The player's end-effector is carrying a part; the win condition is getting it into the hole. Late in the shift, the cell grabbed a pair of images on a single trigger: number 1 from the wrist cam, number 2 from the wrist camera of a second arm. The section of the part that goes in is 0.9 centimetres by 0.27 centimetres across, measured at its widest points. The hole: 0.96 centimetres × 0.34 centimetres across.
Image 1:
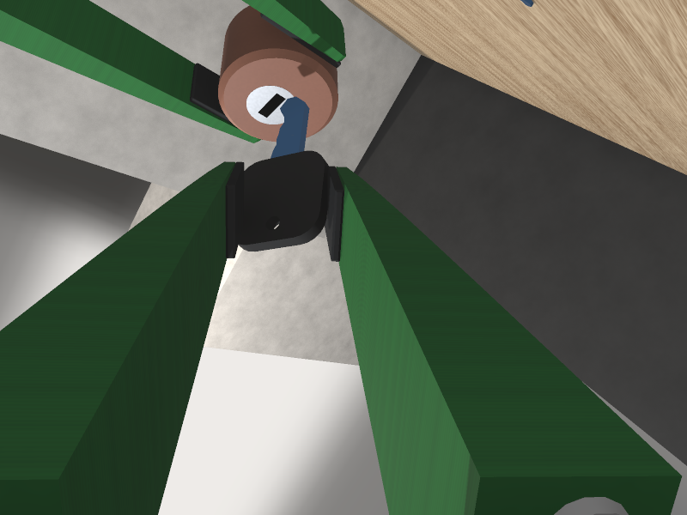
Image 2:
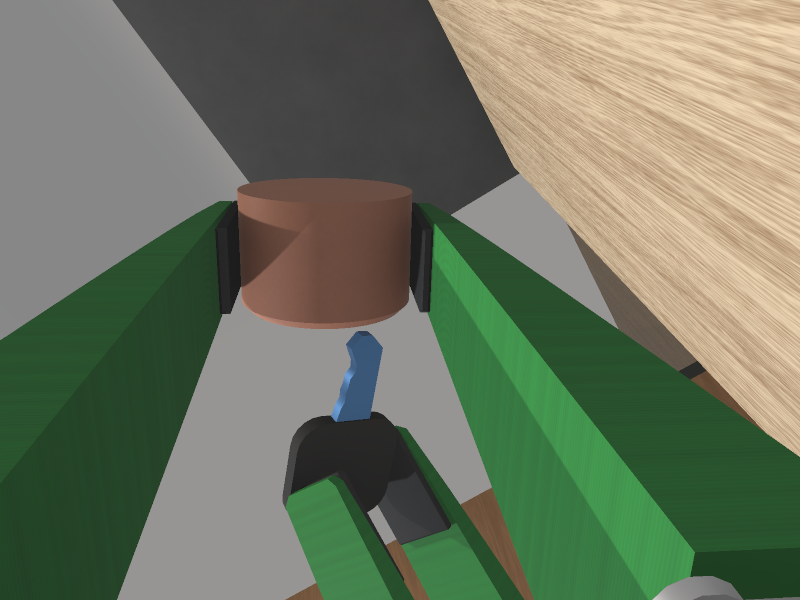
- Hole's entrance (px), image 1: (271, 105)
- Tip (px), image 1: (294, 100)
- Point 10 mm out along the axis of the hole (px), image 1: (270, 129)
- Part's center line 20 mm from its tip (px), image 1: (286, 158)
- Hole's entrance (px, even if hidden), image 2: (316, 305)
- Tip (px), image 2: (364, 333)
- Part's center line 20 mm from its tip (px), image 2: (350, 415)
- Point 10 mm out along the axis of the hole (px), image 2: (317, 349)
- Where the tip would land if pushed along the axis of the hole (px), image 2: (365, 304)
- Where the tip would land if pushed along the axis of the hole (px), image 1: (294, 85)
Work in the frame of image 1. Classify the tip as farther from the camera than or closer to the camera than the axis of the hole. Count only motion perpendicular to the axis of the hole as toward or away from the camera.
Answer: Closer
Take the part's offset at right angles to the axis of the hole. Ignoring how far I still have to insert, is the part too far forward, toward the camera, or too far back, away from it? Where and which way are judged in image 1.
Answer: It's too far forward.
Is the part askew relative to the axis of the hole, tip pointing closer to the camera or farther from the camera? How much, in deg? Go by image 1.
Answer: 7.5 degrees closer
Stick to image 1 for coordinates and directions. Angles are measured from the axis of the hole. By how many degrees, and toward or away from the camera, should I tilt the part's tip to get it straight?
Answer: 7.5 degrees, away from the camera.
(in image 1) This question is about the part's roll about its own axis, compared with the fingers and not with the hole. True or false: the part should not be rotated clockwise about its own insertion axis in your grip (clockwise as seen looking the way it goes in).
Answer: False
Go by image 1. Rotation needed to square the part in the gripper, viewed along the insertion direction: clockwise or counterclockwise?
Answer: Clockwise
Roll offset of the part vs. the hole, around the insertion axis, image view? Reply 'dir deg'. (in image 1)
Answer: cw 25.4
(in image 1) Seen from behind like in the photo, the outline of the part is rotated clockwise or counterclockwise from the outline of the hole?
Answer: clockwise
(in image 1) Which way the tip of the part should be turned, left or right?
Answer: It should be turned to the left.
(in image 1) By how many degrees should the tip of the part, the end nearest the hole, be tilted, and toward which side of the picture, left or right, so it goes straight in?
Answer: 4.9° to the left
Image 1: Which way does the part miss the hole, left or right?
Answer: right
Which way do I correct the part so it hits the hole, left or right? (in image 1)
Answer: left
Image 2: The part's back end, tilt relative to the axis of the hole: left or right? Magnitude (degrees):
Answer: 8.9 degrees left
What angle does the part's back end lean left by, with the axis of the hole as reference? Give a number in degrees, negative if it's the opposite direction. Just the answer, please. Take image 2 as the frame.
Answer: 8.9
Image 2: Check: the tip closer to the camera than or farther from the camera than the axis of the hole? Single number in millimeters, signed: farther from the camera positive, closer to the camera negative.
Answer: 1
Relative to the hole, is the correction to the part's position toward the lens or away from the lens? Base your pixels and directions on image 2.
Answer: Toward the lens
